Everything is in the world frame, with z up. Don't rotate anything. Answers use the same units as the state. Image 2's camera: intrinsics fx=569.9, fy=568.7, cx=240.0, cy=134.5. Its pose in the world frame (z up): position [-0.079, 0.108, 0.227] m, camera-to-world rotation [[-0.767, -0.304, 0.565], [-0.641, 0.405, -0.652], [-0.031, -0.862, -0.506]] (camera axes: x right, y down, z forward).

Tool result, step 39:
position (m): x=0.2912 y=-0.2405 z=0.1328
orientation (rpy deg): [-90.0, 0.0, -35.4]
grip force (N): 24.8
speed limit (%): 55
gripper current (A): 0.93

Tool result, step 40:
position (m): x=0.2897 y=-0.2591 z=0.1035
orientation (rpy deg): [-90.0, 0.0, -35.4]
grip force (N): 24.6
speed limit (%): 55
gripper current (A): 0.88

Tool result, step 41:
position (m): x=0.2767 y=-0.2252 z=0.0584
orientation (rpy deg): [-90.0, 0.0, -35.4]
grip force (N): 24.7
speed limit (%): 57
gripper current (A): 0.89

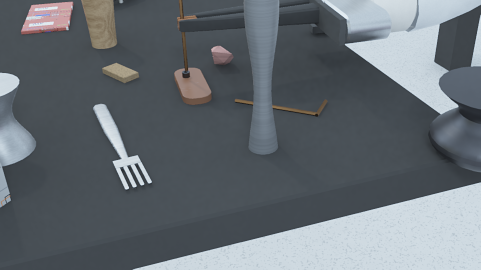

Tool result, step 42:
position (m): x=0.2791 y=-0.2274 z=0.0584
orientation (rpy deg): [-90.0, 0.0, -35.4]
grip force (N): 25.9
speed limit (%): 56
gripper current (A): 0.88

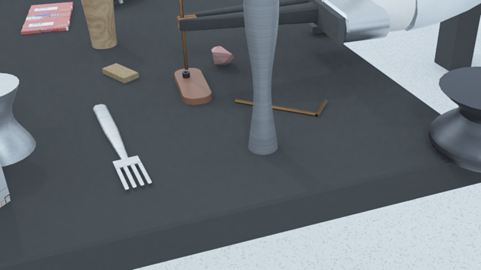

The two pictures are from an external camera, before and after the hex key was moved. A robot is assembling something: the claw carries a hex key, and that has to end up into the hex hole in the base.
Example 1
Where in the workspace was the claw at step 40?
x=0.2897 y=-0.2591 z=0.1035
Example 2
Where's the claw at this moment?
x=0.2791 y=-0.2274 z=0.0584
